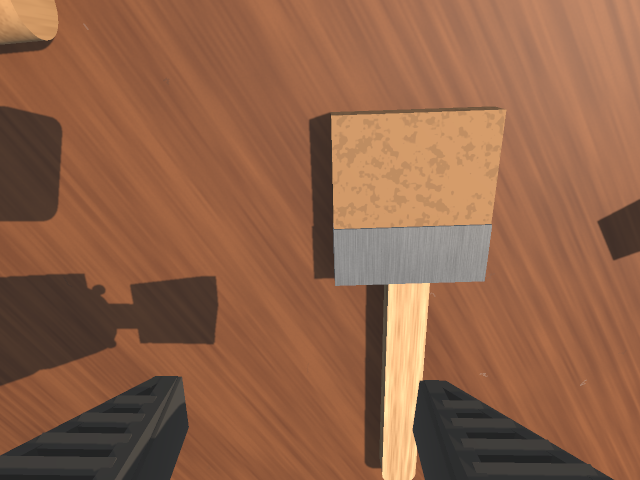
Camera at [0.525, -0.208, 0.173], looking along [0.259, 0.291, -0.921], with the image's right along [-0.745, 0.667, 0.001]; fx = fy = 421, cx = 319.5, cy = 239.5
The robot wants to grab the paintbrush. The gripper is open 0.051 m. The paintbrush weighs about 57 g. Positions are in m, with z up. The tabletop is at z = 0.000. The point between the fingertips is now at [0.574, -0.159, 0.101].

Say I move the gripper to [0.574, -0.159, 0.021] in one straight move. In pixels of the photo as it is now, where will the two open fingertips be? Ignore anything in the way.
[244, 251] and [373, 254]

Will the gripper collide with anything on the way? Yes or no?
No

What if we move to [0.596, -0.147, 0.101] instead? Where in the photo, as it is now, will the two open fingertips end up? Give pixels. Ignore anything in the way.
[164, 475] and [374, 478]
